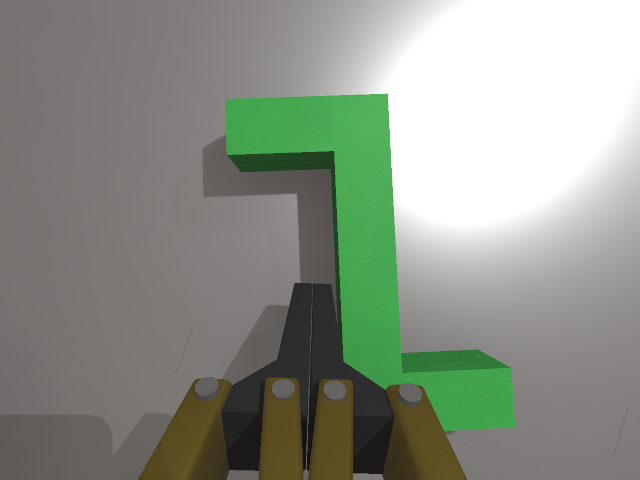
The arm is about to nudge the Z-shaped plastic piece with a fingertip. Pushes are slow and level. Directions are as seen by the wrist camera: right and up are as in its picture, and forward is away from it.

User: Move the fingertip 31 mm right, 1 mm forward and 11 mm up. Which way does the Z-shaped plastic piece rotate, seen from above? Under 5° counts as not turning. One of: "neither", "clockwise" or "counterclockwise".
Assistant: counterclockwise
